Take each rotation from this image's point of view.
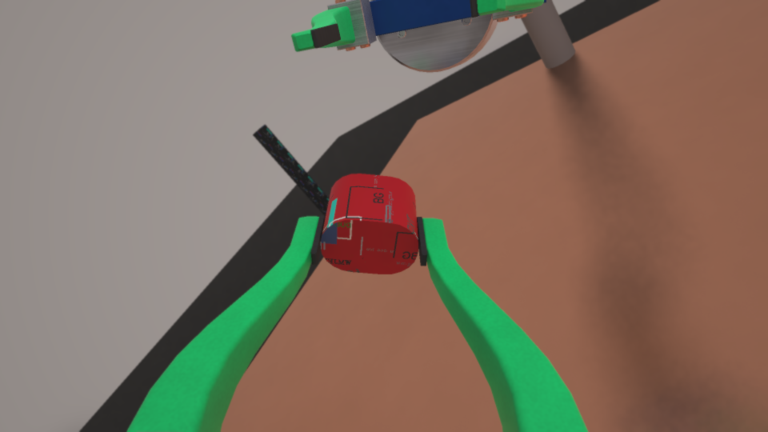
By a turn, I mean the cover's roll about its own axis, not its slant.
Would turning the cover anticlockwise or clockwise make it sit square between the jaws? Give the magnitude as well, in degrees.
anticlockwise, 5 degrees
